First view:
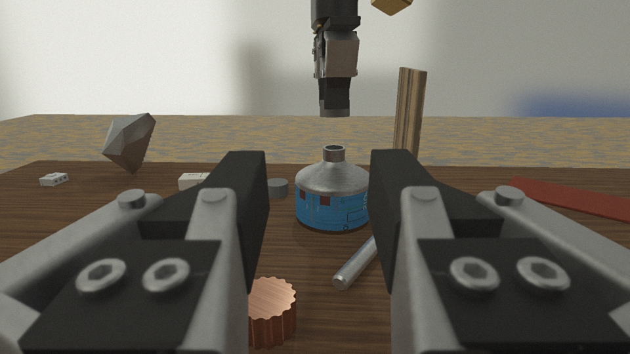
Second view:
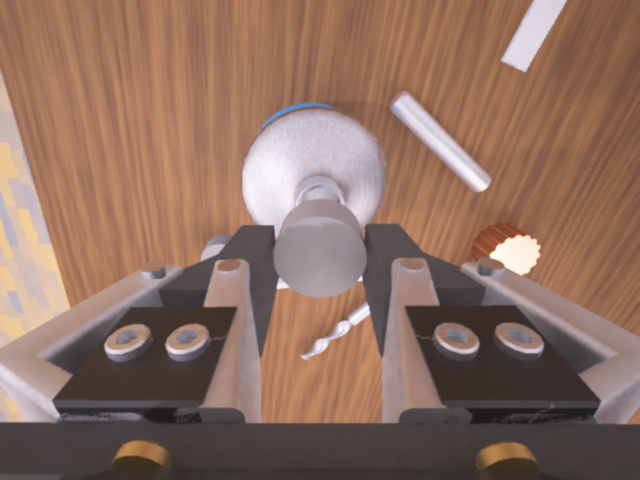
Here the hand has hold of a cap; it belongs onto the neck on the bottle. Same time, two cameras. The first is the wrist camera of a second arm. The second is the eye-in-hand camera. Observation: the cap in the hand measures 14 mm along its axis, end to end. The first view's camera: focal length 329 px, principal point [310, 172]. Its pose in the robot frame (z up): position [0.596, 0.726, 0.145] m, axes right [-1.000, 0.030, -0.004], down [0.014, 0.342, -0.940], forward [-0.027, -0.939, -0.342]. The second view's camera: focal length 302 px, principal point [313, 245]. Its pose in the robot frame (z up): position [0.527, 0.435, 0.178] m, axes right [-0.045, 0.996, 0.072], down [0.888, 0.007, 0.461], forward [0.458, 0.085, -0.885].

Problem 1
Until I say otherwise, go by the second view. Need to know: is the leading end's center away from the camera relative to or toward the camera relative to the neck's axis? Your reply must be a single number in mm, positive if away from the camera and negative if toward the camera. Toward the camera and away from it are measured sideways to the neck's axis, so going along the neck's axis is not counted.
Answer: -0.9
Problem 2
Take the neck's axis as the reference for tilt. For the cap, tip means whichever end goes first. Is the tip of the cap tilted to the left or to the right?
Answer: The tip is tilted to the right.
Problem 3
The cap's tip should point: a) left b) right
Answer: a
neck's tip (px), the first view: [334, 147]
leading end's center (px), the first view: [334, 116]
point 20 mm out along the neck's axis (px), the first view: [334, 124]
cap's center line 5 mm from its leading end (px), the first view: [334, 110]
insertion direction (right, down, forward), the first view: [0.00, 0.94, 0.34]
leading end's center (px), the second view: [320, 237]
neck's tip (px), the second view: [320, 207]
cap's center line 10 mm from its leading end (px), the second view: [320, 252]
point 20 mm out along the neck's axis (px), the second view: [326, 229]
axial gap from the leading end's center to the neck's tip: 26.6 mm
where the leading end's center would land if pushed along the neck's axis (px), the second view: [314, 207]
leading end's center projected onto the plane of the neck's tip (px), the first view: [334, 146]
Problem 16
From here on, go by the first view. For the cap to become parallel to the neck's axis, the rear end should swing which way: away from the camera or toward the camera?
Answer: toward
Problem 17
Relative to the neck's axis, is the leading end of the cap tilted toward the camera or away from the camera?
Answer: toward
